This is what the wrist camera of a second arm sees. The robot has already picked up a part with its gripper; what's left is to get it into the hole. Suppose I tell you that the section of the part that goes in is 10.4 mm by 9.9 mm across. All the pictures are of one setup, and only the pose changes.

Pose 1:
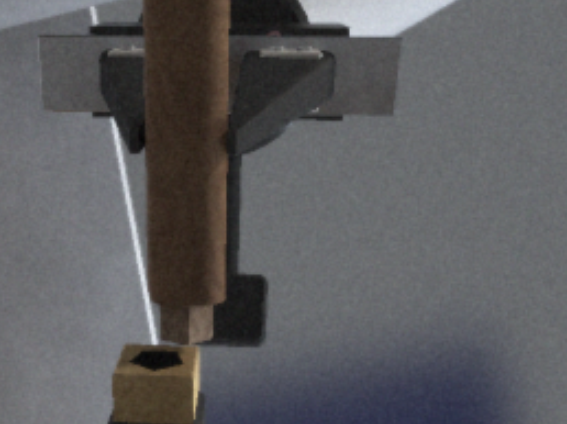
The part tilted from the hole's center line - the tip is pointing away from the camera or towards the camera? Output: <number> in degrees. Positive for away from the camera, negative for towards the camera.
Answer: -5

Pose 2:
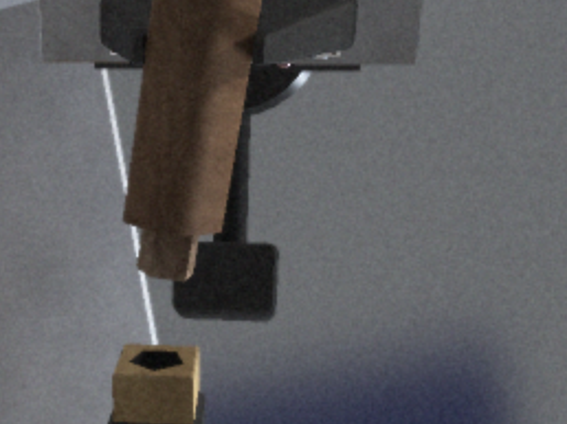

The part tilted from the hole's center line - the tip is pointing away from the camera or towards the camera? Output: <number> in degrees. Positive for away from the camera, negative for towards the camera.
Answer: -5

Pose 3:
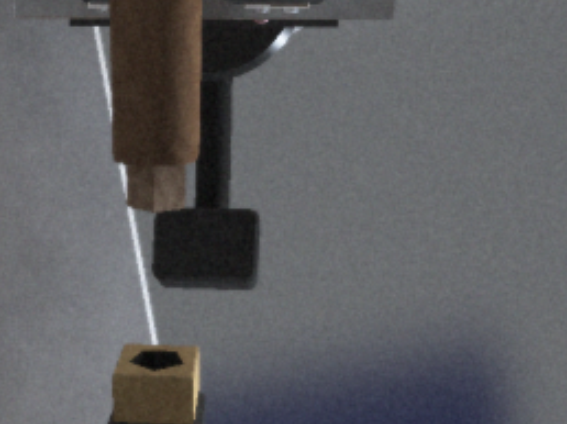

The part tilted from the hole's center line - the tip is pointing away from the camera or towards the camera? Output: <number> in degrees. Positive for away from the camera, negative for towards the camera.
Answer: 0

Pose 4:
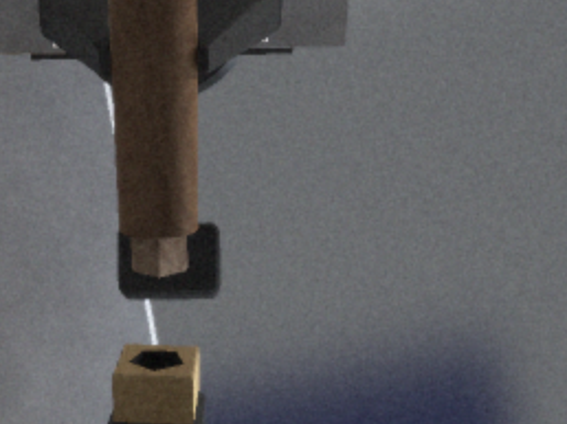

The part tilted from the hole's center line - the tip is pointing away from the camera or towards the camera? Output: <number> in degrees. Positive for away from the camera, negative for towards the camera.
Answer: 2

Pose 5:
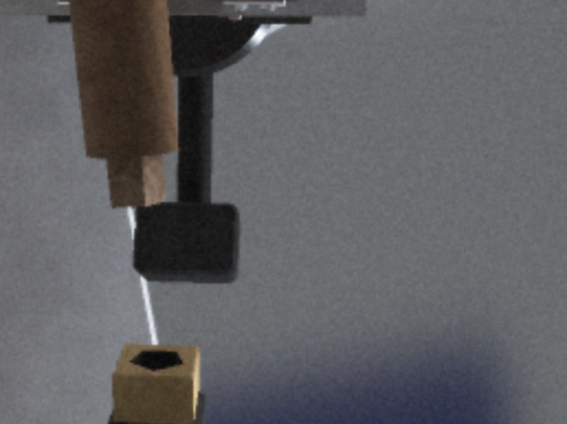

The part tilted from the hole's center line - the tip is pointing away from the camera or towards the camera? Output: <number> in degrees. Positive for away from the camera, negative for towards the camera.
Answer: -6

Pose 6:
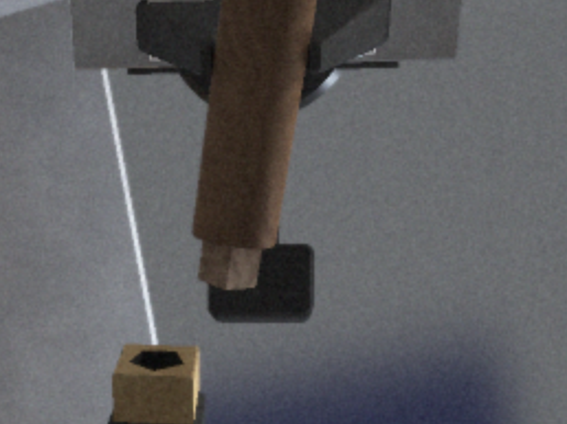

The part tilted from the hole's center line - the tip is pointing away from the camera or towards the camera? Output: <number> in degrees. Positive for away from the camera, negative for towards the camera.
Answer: 0
